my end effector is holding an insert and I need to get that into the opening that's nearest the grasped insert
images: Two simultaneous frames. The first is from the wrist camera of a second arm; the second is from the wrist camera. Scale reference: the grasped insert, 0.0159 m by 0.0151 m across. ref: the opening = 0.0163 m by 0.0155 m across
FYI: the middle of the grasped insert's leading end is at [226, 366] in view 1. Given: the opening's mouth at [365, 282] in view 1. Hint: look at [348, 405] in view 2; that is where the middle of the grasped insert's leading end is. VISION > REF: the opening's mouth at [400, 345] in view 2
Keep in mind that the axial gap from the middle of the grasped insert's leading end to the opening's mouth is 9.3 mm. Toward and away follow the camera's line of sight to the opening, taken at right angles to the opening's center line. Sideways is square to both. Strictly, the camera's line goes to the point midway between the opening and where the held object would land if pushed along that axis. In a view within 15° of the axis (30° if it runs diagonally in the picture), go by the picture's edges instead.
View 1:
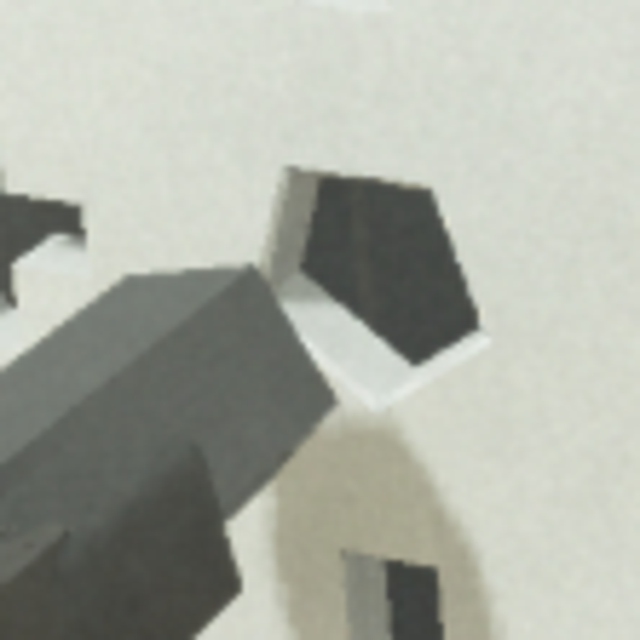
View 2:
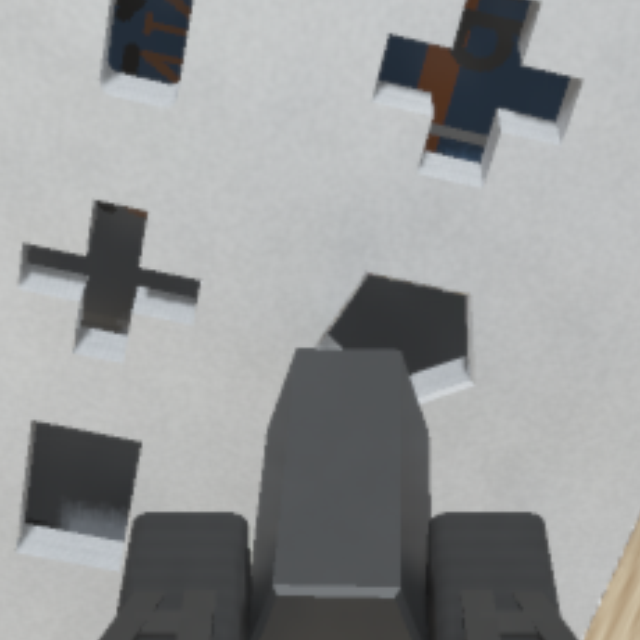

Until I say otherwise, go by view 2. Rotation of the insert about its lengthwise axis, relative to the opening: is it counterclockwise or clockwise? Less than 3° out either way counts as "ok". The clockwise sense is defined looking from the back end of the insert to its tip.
counterclockwise
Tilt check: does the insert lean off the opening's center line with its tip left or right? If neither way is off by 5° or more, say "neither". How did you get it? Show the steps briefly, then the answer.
Tip at [348, 405]
30 mm back along its center line: [338, 613]
If it were straight, that would be at [342, 611]
The difference has a component of 4.2 px left
At about 12.21 px/mm, that's 4.2 / 12.21 = 0.3 mm
Its back end leans asin(0.3 / 30) = 1° that way, so its tip points right
=> neither
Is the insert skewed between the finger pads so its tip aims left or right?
right
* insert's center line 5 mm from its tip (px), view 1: [182, 402]
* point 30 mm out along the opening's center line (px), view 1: [102, 504]
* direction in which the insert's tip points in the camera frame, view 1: [0.44, -0.27, 0.86]
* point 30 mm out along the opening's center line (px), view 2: [404, 530]
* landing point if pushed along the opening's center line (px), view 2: [349, 353]
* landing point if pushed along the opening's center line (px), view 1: [302, 303]
